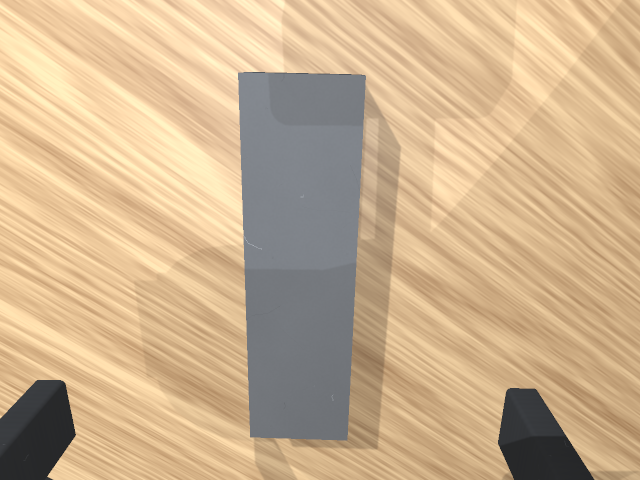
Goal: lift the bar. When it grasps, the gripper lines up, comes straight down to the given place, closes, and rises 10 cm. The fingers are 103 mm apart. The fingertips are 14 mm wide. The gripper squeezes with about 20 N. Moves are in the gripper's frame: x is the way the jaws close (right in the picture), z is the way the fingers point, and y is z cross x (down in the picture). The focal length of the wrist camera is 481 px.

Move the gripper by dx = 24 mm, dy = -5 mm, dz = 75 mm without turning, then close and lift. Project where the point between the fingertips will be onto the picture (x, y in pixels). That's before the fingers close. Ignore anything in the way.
(366, 271)

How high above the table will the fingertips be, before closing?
5 mm

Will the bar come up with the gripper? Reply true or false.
true

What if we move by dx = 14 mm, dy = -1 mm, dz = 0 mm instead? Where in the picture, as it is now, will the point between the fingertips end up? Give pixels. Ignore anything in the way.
(342, 409)

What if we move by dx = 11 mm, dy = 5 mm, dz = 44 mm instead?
(330, 335)

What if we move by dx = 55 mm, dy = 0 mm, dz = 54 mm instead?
(459, 309)

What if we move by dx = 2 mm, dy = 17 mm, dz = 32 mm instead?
(300, 387)

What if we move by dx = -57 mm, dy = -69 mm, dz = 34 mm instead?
(73, 101)
